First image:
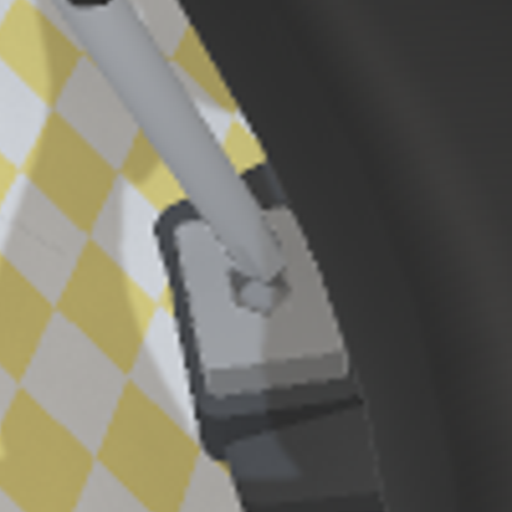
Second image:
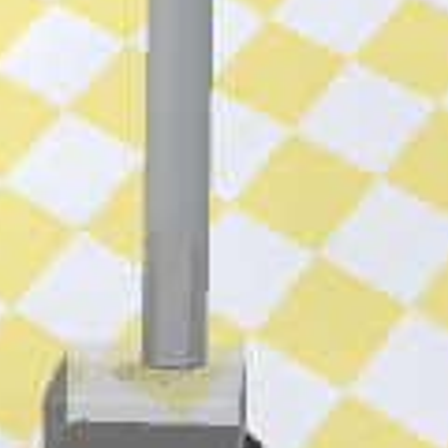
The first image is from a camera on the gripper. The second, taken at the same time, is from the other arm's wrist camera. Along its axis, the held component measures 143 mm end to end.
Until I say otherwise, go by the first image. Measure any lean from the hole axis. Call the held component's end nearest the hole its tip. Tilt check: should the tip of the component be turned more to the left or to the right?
left
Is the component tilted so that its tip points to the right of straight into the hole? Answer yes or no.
yes
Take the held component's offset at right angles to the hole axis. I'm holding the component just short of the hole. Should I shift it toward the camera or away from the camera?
I should shift it toward the camera.
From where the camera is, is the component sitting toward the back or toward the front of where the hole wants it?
back
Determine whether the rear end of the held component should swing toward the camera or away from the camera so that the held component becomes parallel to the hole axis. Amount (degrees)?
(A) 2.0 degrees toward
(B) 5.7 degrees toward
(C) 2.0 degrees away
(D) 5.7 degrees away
C
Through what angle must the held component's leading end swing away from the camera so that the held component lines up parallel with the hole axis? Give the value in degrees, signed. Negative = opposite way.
-2.0
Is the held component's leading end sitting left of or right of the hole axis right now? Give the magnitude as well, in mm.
right, 1 mm
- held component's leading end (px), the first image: (262, 258)
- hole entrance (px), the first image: (258, 283)
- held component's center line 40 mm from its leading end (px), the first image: (144, 81)
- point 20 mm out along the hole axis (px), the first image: (250, 193)
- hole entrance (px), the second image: (148, 369)
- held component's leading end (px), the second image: (173, 366)
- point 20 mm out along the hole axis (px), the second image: (147, 124)
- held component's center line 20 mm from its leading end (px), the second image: (178, 115)
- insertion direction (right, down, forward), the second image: [0.00, 0.97, 0.24]
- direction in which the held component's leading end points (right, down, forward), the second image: [-0.02, 1.00, 0.03]
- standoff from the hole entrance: 1 mm
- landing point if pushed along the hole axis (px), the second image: (173, 373)
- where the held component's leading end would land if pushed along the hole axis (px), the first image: (262, 261)
